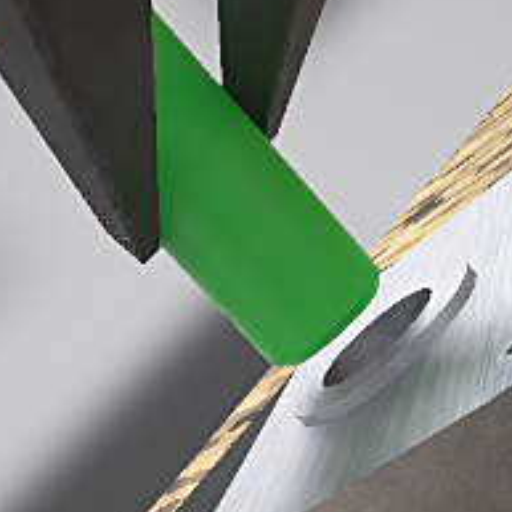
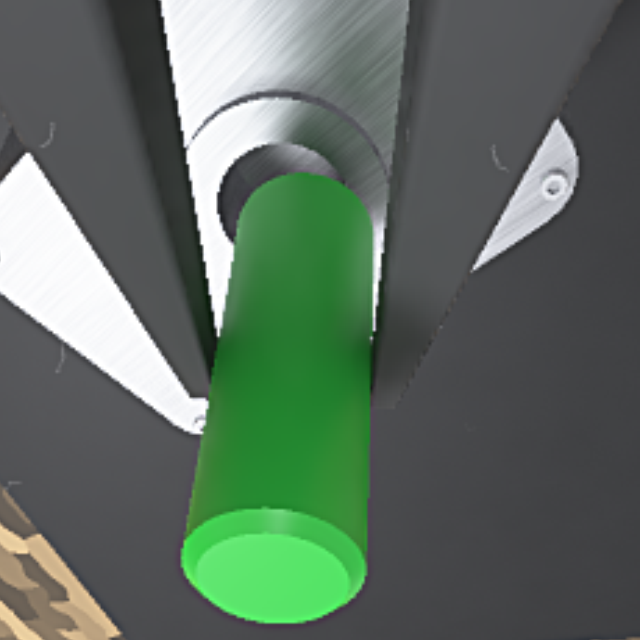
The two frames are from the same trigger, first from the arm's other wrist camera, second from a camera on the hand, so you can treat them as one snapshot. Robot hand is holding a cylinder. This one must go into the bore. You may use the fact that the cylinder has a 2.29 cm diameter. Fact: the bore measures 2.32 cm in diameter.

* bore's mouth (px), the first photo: (375, 337)
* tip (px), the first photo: (333, 326)
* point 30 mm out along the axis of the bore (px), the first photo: (250, 198)
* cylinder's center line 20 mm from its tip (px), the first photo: (248, 233)
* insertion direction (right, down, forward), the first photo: [0.69, 0.70, 0.18]
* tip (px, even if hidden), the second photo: (306, 233)
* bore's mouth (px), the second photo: (284, 211)
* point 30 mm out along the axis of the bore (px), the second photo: (270, 325)
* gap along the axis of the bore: 6.4 mm
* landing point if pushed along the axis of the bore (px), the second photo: (308, 211)
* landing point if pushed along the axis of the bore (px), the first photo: (359, 354)
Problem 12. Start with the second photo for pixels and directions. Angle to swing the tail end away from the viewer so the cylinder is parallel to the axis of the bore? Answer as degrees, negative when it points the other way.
0.0
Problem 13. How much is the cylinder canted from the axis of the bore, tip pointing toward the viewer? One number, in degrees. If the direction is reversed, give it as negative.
0.0
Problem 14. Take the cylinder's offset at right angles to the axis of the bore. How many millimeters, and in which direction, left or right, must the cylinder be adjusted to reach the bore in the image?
4.1 mm, left
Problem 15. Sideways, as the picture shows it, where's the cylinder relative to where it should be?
Too far right
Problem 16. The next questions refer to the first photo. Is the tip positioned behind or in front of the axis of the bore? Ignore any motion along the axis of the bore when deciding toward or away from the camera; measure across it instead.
in front
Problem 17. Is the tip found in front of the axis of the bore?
yes
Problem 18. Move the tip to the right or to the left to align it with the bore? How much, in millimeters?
right, 3.8 mm
